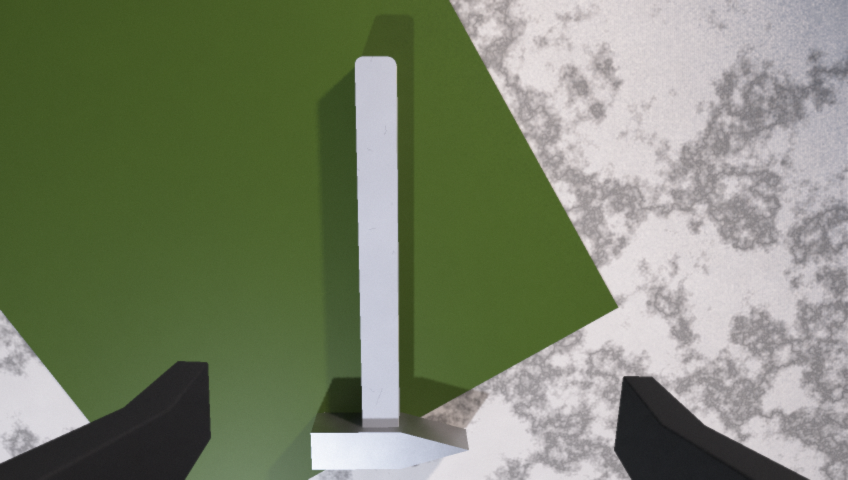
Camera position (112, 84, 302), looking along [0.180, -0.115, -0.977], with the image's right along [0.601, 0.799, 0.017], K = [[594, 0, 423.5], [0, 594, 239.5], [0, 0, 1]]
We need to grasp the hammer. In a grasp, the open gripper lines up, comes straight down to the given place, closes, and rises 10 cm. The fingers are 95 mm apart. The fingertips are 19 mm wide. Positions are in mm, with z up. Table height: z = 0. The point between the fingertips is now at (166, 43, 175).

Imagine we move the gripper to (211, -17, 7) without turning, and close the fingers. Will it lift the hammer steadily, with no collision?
Yes.

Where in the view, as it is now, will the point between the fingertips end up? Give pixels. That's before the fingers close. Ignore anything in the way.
(375, 377)

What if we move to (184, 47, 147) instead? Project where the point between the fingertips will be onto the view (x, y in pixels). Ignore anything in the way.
(462, 397)

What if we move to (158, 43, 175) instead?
(392, 380)

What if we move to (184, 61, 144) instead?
(502, 365)

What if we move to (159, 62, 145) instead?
(451, 297)

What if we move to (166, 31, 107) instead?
(387, 331)
